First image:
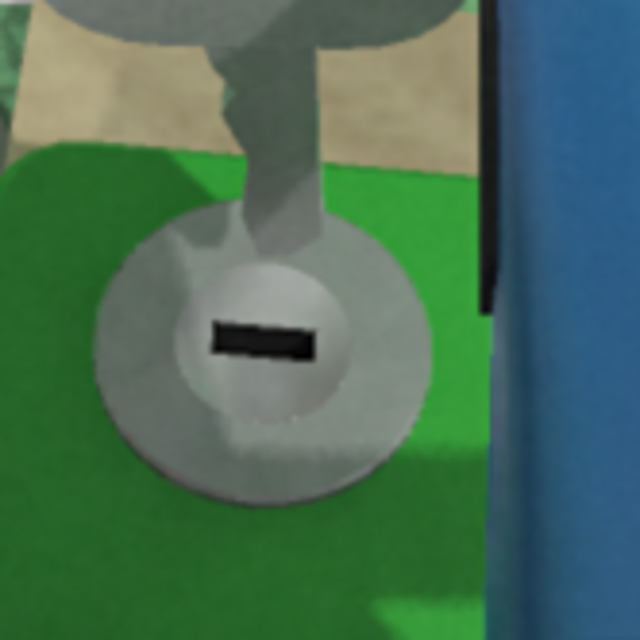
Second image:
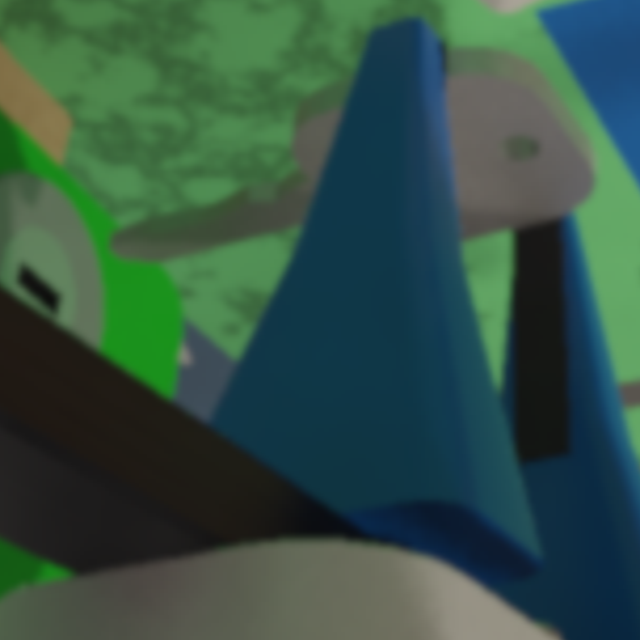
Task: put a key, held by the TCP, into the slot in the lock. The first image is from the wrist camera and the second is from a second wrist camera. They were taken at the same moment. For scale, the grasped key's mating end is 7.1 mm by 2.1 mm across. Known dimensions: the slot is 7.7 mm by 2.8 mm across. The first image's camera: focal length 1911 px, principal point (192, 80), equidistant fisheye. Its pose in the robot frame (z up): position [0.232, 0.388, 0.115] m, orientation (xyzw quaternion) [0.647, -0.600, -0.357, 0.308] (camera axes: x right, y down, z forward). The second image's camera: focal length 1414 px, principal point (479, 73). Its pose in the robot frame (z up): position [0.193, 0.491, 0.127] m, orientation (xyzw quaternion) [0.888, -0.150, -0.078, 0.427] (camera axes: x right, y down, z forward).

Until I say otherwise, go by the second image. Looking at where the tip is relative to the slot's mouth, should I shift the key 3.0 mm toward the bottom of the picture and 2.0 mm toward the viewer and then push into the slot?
Not yet. Tilt the key's tail end 4 degrees toward the bottom of the picture and 5 degrees away from the viewer, pivoting on its tip. Then make that move, and guide it straight in.
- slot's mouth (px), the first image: (263, 342)
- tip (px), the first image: (273, 243)
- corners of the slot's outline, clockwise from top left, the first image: (213, 320), (317, 330), (314, 363), (209, 354)
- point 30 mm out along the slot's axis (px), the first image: (293, 122)
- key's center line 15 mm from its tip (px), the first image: (263, 127)
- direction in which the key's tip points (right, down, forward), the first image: [0.08, 0.57, 0.82]
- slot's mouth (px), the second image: (38, 289)
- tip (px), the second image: (115, 245)
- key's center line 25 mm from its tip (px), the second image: (323, 188)
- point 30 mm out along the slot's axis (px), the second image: (300, 240)
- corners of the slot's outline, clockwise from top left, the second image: (20, 259), (61, 295), (56, 318), (14, 283)
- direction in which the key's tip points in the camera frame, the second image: [-0.90, 0.26, 0.34]
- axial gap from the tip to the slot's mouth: 8.5 mm
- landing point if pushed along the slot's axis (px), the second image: (45, 259)
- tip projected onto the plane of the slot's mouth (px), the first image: (265, 298)
